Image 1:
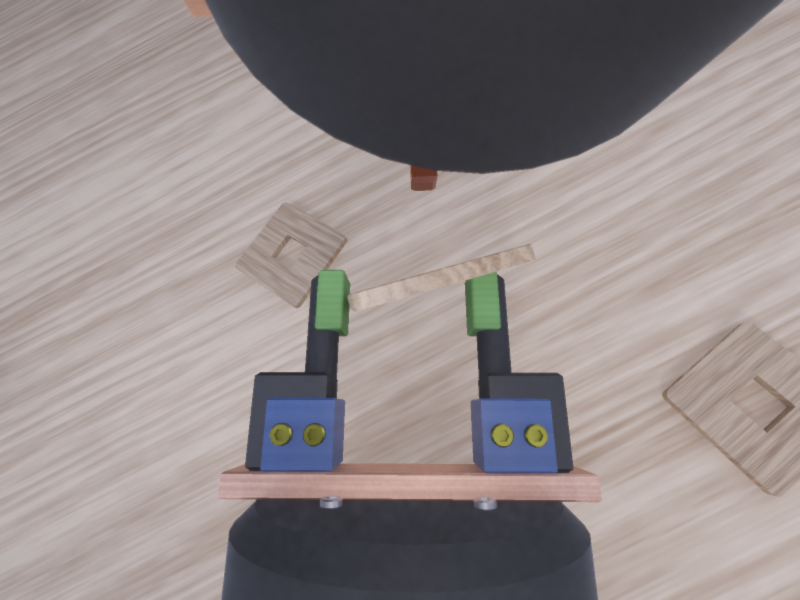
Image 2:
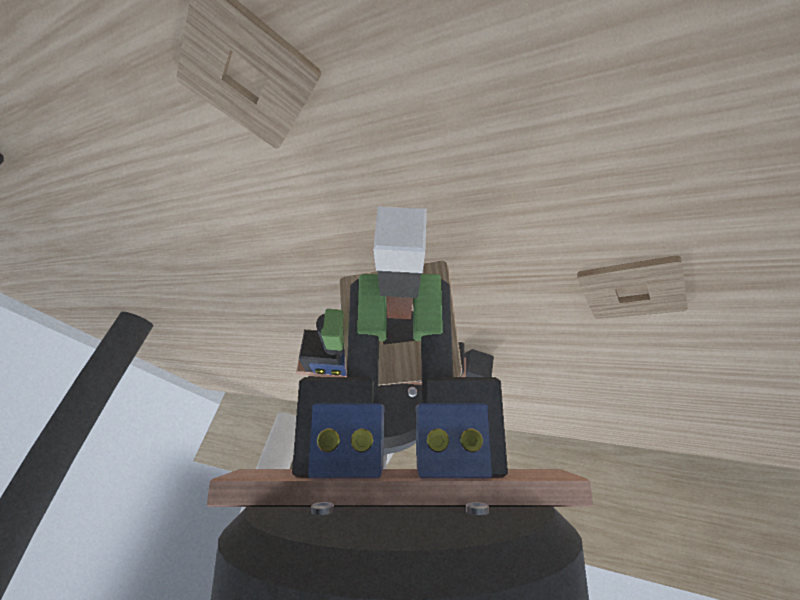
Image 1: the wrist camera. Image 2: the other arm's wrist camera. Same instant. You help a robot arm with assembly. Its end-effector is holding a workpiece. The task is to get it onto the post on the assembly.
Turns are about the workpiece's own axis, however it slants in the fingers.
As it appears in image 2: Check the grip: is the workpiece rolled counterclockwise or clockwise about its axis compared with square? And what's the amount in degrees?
Counterclockwise, 11 deg
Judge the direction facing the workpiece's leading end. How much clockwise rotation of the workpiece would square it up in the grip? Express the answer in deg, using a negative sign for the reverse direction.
11
